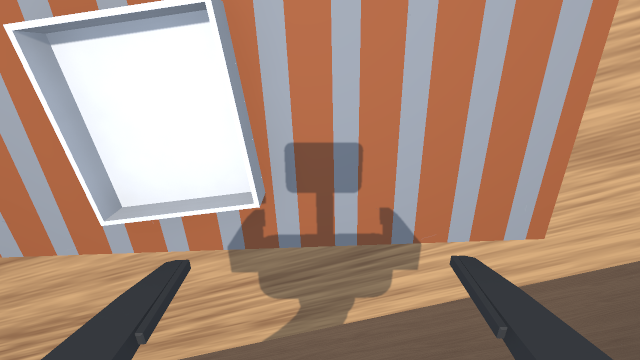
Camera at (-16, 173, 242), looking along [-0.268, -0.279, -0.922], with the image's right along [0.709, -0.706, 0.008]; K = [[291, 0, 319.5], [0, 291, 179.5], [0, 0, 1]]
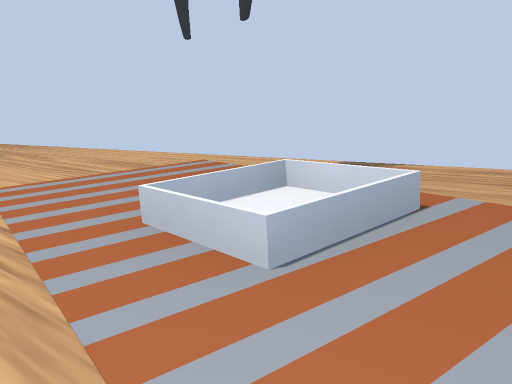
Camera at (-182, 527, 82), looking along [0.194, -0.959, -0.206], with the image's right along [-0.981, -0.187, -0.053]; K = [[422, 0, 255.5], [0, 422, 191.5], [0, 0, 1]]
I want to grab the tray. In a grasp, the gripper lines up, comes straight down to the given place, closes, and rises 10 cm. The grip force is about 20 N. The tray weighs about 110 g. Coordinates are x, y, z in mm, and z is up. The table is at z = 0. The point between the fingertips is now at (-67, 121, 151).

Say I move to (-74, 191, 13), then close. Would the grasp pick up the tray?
Yes

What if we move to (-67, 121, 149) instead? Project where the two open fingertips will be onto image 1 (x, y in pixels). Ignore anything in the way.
(193, 259) and (447, 255)

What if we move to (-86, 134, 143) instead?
(143, 260) and (384, 256)

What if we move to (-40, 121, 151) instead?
(234, 220) and (511, 216)

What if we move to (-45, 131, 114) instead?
(231, 173) and (443, 170)
